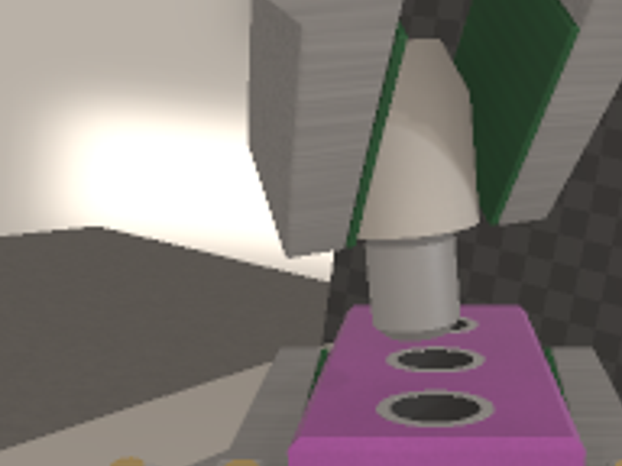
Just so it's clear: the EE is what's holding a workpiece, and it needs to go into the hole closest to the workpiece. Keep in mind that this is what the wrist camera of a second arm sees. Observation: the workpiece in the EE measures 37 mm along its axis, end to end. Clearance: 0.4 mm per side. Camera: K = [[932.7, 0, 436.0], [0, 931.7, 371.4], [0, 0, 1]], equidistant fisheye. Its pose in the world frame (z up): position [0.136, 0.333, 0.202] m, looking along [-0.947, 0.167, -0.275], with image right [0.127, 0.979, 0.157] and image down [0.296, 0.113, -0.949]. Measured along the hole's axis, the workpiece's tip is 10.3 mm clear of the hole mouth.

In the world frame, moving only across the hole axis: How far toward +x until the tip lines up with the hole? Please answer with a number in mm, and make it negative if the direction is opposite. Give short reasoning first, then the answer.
Move to the right ≈ 2.3 mm, along [0.12, 0.98, 0.16]
Move further from the camera ≈ 0.0 mm, along [-0.99, 0.12, -0.01]
x: 2.3 × 0.12 + 0.0 × -0.99 = 0.3 mm
=> 0.3
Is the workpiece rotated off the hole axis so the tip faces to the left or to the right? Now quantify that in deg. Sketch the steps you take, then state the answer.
Tip at [417, 332]
30 mm back along its center line: [397, 99]
If it were straight, that would be at [416, 98]
The difference has a component of 18.9 px to the left
At about 8.07 px/mm, that's 18.9 / 8.07 = 2.3 mm
Its rear end leans asin(2.3 / 30) = 4° that way, so its tip points to the right
=> Right, 4 deg
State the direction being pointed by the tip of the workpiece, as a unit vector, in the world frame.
[0.00, 0.24, -0.97]
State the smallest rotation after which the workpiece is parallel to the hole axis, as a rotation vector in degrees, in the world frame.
[-5, -2, 0]
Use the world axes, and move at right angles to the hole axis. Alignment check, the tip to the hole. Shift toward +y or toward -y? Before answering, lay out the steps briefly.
Move to the right ≈ 2.3 mm, along [0.12, 0.98, 0.16]
Move further from the camera ≈ 0.0 mm, along [-0.99, 0.12, -0.01]
y: 2.3 × 0.98 + 0.0 × 0.12 = 2.3 mm
=> +y
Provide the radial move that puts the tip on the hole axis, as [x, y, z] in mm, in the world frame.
[0.3, 2.2, 0.4]
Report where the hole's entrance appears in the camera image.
[435, 407]
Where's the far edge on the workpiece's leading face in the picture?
[417, 324]
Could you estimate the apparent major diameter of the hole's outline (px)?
91 px
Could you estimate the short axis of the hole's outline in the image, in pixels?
28 px
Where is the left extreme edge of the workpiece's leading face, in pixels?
[387, 334]
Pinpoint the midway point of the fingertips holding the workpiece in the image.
[398, 177]
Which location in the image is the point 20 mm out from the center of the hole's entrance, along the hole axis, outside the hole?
[435, 258]
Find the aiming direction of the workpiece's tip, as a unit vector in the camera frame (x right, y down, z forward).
[0.08, 0.95, 0.31]
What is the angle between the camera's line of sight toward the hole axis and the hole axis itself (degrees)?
72 deg
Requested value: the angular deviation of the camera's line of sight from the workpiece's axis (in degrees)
74 deg
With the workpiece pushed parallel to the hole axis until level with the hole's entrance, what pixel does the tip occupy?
[418, 407]
